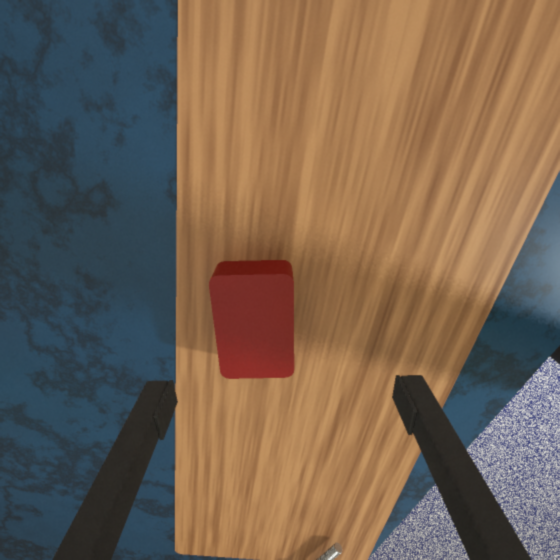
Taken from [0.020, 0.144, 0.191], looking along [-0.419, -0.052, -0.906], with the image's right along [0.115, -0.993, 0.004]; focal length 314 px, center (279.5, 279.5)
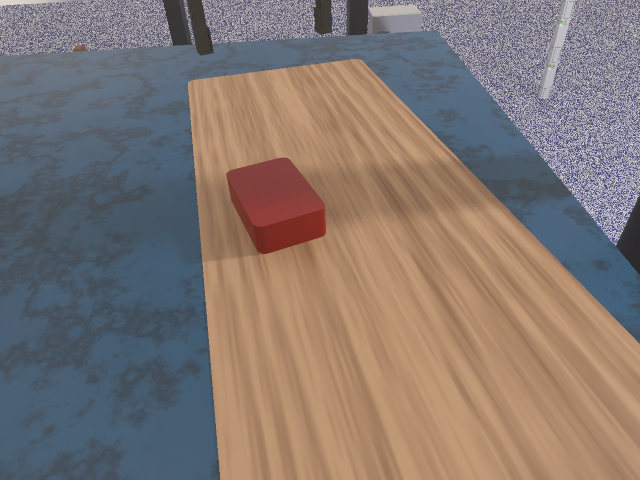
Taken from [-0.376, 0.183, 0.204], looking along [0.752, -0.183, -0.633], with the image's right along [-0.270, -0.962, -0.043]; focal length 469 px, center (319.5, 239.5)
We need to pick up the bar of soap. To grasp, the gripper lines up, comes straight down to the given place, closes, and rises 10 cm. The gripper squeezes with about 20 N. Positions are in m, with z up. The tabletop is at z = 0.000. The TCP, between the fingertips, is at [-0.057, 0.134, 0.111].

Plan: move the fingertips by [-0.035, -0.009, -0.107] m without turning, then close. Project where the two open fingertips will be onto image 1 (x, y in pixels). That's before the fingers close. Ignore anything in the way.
[236, 315] and [341, 313]

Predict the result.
A finger hits the bar of soap on the way in.
